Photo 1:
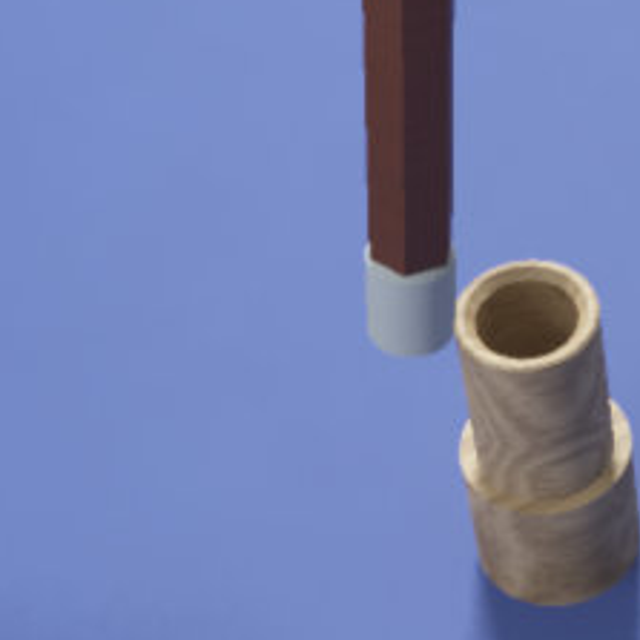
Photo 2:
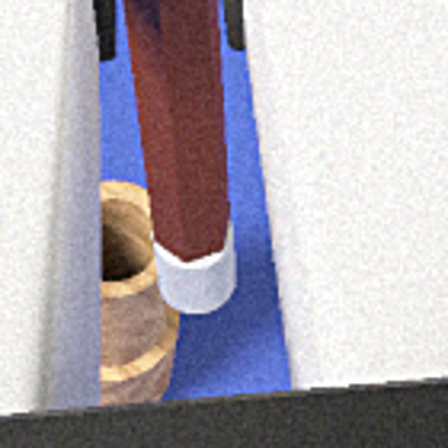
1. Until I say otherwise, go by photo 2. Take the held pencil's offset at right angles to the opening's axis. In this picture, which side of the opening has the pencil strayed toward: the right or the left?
It has strayed toward the right.

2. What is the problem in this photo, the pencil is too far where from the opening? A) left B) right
B

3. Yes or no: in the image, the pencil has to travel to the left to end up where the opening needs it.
Yes

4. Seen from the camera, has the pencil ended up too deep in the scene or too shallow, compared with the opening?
Too shallow

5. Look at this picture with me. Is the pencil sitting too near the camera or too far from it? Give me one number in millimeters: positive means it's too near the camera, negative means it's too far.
+7.4 mm

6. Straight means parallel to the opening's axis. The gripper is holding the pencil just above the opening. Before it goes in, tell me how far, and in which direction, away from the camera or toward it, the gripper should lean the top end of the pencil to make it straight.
4 degrees, toward the camera

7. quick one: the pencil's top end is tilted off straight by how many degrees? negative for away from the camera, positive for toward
-4°

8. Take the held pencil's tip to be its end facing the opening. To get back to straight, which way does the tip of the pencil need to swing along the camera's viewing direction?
Away from the camera

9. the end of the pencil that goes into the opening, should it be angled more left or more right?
left

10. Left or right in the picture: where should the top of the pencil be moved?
Right
